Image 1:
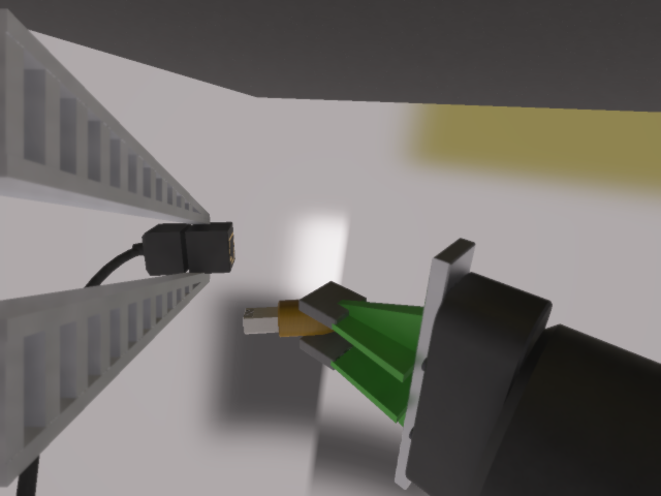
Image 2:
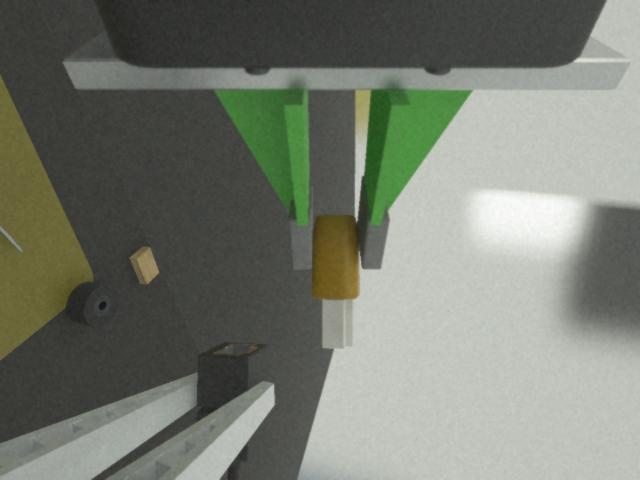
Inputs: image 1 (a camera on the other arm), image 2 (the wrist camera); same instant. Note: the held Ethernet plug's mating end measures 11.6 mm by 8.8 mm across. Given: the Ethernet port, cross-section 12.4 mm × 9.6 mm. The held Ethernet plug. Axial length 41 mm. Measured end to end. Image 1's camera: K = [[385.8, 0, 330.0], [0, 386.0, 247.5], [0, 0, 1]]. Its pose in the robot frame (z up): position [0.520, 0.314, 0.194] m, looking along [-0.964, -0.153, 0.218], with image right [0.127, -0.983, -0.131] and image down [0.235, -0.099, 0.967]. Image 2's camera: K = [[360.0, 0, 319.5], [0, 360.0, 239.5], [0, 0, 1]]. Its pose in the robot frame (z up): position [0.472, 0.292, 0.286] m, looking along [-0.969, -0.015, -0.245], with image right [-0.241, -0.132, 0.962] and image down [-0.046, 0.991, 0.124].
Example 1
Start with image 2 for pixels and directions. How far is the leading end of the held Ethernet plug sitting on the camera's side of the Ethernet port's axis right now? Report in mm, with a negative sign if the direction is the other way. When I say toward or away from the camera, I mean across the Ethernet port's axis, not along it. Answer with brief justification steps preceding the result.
Image 2: tip at (336, 344), Ethernet port at (235, 349)
Image 1: tip at (244, 320), Ethernet port at (231, 246)
Let g be the gap along the axis, d the offset away from image 2's camera, and s the offset to the right in image 2
s ≈ 33.1 mm
In image 2 it looks -0.2 mm out along the axis: 0.97 g + 0.24 d - 0.03 s = -0.2
In image 1 it looks 33.1 mm across the axis (down is positive): -0.54 d + 0.84 s = 33.1
Solving: g = 3.2 mm, d = -9.8 mm
Final answer: 9.8
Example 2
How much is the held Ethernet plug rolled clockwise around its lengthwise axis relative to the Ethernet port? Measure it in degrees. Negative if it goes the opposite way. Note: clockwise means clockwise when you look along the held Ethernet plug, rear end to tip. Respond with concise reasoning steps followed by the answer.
Across its tip, its midline runs from (323, 343) to (350, 345)
Matched to the Ethernet port, that would run from (323, 343) to (350, 344)
So it's rolled about 1° clockwise
Final answer: 1
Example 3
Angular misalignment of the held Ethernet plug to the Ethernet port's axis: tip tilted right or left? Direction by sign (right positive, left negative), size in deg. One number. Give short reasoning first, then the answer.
Tip at (336, 344)
30 mm back along its center line: (336, 250)
If it were straight, that would be at (336, 250)
The difference has a component of 0.0 px right
At about 3.06 px/mm, that's 0.0 / 3.06 = 0.0 mm
Its rear end leans asin(0.0 / 30) = 0° that way
Final answer: 0
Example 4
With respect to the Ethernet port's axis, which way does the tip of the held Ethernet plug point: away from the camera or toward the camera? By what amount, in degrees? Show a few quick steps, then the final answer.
If it were straight, the held Ethernet plug would be seen about 77° from end-on
It's seen about 77° from end-on
Its rear end leans 77 - 77 = 0°
Final answer: 0 deg
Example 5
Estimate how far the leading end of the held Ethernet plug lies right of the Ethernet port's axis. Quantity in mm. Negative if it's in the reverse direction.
33.1
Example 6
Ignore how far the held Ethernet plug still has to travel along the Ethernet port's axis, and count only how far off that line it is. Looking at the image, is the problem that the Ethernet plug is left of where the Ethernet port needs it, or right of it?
It's right of it.
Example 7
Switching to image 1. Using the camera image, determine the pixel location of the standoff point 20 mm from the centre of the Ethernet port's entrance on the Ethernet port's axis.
(280, 244)
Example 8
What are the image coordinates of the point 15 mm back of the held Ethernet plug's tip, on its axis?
(278, 318)
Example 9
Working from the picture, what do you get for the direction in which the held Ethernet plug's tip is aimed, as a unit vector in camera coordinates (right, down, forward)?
[-0.99, 0.03, -0.12]
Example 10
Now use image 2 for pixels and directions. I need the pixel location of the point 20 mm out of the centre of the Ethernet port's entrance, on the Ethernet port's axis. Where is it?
(236, 289)
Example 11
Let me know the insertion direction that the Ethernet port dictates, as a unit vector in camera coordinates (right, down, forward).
[0.00, 1.00, -0.05]
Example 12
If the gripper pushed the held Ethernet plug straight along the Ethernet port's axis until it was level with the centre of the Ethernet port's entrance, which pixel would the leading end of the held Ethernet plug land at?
(336, 354)
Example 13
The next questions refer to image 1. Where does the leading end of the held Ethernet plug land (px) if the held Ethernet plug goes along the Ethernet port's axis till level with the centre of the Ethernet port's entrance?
(237, 320)
